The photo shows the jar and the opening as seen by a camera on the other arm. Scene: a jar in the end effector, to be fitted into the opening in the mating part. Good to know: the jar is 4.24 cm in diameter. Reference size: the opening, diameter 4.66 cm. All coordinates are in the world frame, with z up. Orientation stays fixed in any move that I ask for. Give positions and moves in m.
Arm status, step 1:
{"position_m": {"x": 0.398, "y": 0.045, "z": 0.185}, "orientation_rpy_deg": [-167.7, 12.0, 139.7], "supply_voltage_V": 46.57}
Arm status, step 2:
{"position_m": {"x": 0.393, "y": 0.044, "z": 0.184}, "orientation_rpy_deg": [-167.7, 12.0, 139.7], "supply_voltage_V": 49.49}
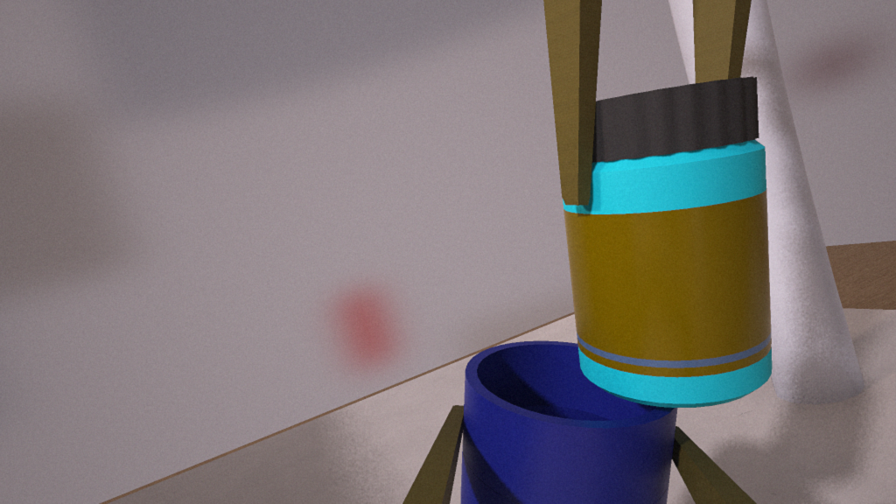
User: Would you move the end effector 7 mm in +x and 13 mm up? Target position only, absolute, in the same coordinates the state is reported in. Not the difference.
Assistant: {"x": 0.400, "y": 0.044, "z": 0.197}
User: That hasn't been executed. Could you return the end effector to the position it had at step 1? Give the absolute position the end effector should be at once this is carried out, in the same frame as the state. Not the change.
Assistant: {"x": 0.398, "y": 0.045, "z": 0.185}
